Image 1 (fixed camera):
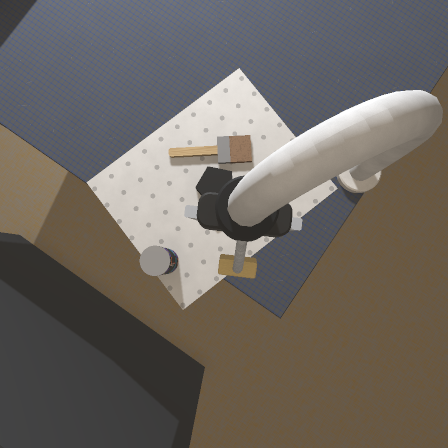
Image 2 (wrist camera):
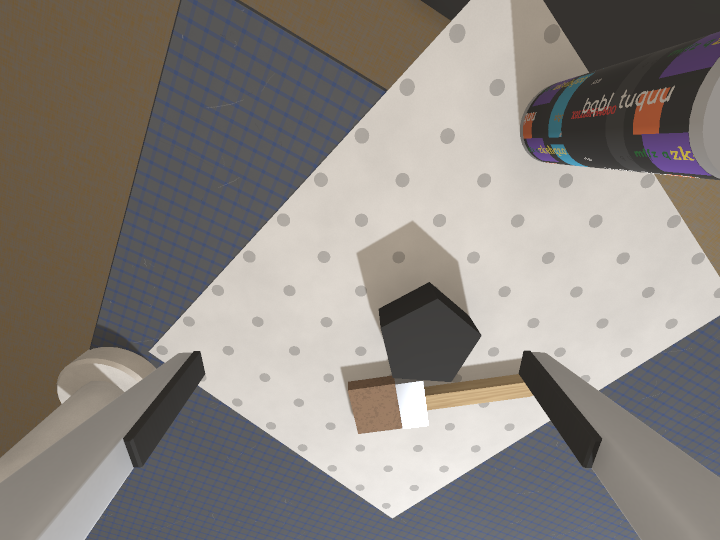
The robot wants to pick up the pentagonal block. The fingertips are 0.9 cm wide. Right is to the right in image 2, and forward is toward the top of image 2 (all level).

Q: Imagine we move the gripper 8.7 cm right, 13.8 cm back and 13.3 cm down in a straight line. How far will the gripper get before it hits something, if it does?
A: All the way
